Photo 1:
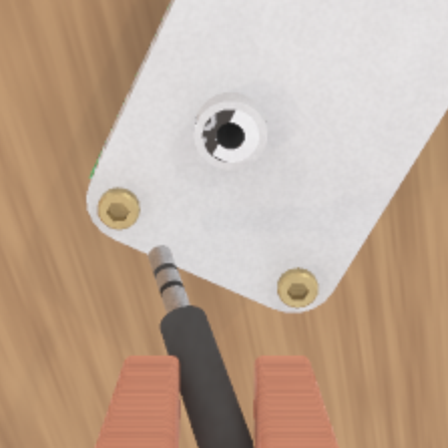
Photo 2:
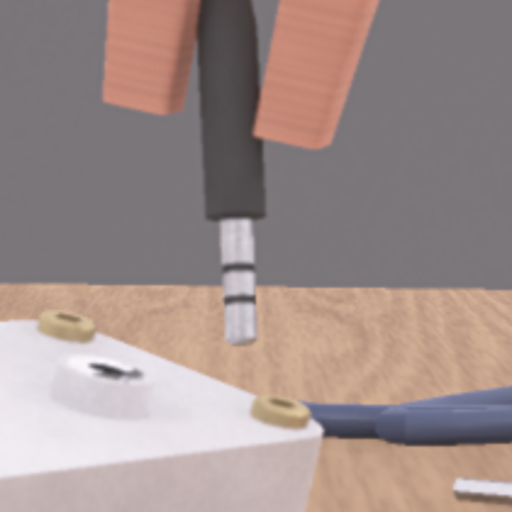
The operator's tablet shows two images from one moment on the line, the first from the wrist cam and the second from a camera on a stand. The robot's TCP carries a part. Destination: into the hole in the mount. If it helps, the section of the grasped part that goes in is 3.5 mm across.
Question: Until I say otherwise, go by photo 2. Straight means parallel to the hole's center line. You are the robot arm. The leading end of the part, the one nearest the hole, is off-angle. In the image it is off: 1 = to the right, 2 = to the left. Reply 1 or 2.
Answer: 1

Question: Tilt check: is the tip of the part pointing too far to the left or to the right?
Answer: right

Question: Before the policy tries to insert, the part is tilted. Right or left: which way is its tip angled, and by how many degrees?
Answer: Right, 14 degrees

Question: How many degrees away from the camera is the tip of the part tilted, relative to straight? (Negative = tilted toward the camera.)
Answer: -22°

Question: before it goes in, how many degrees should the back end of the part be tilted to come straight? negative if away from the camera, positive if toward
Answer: +22°

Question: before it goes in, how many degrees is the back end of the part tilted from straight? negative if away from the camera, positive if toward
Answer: -22°

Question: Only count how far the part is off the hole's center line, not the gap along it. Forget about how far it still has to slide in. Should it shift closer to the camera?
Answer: Yes

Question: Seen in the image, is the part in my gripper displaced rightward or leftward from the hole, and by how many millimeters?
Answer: Rightward, 13.4 mm

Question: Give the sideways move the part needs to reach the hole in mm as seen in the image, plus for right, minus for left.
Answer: -13.4 mm

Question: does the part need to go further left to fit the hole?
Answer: yes
